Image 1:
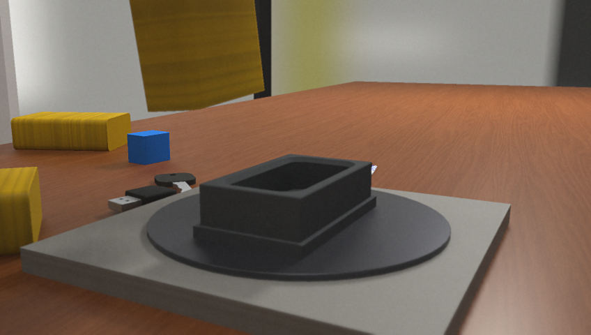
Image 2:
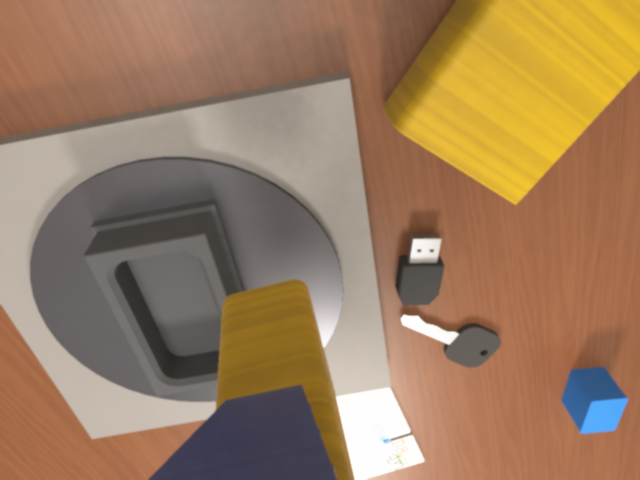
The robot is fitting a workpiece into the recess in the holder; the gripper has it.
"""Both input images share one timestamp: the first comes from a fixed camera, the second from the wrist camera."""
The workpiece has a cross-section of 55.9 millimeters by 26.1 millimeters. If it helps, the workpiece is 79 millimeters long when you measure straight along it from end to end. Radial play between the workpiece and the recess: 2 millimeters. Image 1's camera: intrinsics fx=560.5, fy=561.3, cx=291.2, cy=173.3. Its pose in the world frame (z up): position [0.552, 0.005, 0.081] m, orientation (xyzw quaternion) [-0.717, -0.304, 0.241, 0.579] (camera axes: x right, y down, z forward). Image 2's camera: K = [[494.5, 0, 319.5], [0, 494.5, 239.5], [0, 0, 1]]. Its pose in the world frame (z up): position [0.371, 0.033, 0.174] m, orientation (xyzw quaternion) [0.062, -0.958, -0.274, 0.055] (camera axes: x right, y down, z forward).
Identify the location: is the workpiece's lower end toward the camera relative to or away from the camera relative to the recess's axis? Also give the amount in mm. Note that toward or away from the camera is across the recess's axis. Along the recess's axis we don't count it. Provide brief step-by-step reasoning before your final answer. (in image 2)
Image 2: leading end at [284, 358], recess at [178, 324]
Image 1: leading end at [210, 100], recess at [293, 171]
Let g be the gap along the axis, d the offset away from image 2's camera, and s the offset to the right in image 2
s ≈ 37.1 mm
In image 2 it looks 3.9 mm out along the axis: 0.68 g + 0.73 d - 0.1 s = 3.9
In image 1 it looks 30.2 mm out along the axis: 0.98 g + 0.14 d + 0.15 s = 30.2
Solving: g = 27.3 mm, d = -15.0 mm
=> toward, 15.0 mm
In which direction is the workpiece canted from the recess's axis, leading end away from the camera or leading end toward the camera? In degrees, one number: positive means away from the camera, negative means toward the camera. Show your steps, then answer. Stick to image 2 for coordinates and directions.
If it were straight, the workpiece would be seen about 46° from end-on
It's seen about 40° from end-on
Its rear end leans 46 - 40 = 6° toward the camera, so its leading end points away from the camera
=> 6
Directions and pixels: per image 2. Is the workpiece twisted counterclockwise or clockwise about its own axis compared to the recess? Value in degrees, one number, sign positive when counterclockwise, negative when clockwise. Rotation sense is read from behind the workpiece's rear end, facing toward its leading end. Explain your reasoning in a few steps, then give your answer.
Across its leading end, its midline runs from [244, 368] to [323, 348]
Matched to the recess, that would run from [244, 367] to [323, 348]
So it's rolled about 1° counterclockwise
=> 1
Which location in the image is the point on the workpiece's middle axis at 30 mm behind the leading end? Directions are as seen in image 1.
[200, 27]
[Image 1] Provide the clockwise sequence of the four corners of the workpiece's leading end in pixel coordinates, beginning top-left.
[143, 112], [220, 92], [267, 89], [197, 110]
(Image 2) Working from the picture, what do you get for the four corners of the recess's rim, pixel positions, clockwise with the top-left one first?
[106, 267], [193, 251], [238, 372], [165, 385]
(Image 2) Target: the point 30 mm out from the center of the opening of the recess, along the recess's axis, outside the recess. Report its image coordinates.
[162, 388]
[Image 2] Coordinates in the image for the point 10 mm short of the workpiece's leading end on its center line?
[286, 379]
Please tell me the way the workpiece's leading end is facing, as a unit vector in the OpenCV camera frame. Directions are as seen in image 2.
[-0.14, -0.45, 0.88]
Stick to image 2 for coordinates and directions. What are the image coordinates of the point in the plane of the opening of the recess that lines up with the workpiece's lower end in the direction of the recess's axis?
[283, 303]
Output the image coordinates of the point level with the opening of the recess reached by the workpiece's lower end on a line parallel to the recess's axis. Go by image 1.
[211, 162]
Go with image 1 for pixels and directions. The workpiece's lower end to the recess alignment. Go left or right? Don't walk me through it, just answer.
right
